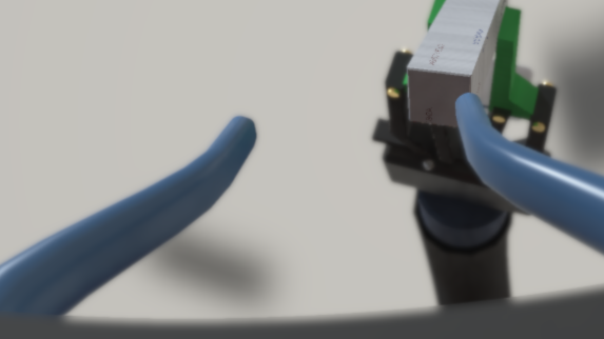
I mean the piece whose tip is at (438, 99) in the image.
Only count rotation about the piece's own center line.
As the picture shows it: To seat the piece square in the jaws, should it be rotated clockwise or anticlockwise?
clockwise

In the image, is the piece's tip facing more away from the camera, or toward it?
toward

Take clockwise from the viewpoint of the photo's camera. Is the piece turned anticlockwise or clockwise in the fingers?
anticlockwise

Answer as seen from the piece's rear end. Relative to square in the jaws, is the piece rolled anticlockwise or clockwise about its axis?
clockwise
